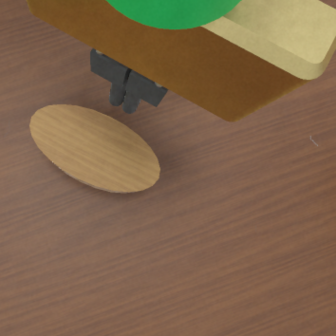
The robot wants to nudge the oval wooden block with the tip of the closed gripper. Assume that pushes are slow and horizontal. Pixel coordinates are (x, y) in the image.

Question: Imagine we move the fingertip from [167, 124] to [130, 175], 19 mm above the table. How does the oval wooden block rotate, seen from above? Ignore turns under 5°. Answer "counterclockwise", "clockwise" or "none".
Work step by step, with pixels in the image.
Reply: In the image, it goes mostly down.
The center of mass is at [94, 151].
The push's line passes right of the center of mass.
Pushing down, right of the center of mass, turns it clockwise.
Answer: clockwise
